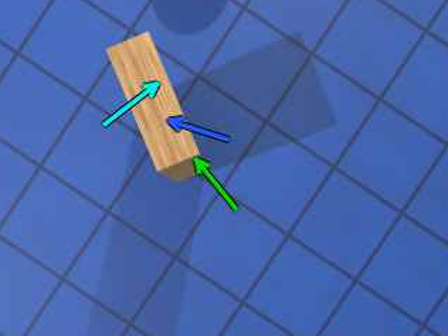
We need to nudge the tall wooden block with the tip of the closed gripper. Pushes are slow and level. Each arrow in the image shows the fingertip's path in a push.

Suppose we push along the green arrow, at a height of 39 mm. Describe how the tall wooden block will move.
It slides along with almost no turn.
